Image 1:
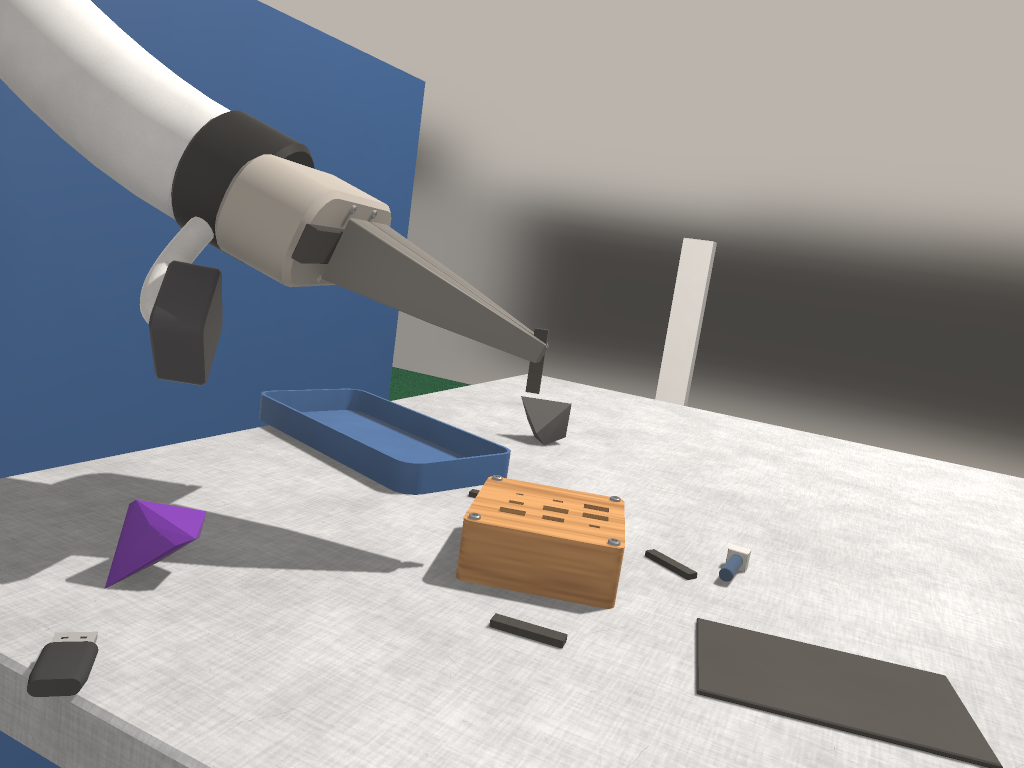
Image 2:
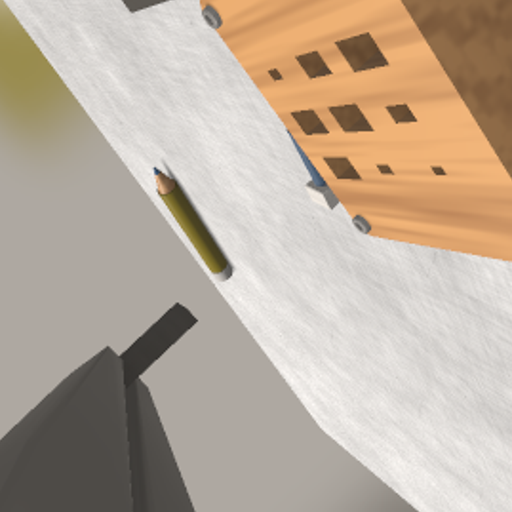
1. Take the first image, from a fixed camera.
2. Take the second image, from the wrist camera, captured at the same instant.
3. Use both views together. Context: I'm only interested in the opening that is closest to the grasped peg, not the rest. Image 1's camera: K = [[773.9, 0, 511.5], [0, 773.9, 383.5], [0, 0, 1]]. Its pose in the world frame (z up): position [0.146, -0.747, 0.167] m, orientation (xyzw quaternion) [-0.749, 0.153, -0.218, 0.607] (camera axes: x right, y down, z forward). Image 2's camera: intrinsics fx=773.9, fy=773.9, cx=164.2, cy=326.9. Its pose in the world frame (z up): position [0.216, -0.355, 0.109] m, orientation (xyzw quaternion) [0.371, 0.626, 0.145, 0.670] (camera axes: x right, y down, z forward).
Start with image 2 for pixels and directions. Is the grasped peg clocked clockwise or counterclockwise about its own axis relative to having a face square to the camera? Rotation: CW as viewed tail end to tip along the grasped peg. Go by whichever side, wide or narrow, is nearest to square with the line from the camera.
Clockwise
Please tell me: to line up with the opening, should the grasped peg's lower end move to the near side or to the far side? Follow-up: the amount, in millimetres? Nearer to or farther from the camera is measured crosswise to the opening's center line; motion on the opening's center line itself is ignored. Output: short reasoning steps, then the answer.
Image 2: tip at (187, 311), opening at (401, 113)
Image 1: tip at (532, 392), opening at (516, 502)
Let g be the gap along the axis, d the offset away from image 2's camera, and s the offset downward in image 2
s ≈ -0.1 mm
In image 2 it looks 55.8 mm out along the axis: 0.9 g + 0.44 d = 55.8
In image 1 it looks -0.1 mm across the axis (right is positive): 0.97 d - 0.25 s = -0.1
Solving: g = 62.1 mm, d = -0.1 mm
Answer: Far side, 0.1 mm
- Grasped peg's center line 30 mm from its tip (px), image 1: (540, 337)
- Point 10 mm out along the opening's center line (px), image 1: (518, 485)
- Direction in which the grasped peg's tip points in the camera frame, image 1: [-0.14, 0.98, 0.16]
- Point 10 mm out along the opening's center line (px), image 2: (367, 145)
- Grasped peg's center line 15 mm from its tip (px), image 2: (134, 361)
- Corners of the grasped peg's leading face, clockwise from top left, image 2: (176, 302), (187, 308), (198, 320), (187, 314)
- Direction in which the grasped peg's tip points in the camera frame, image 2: [0.73, -0.68, 0.06]
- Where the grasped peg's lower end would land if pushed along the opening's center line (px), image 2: (400, 113)
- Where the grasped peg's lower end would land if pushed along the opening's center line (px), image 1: (516, 502)
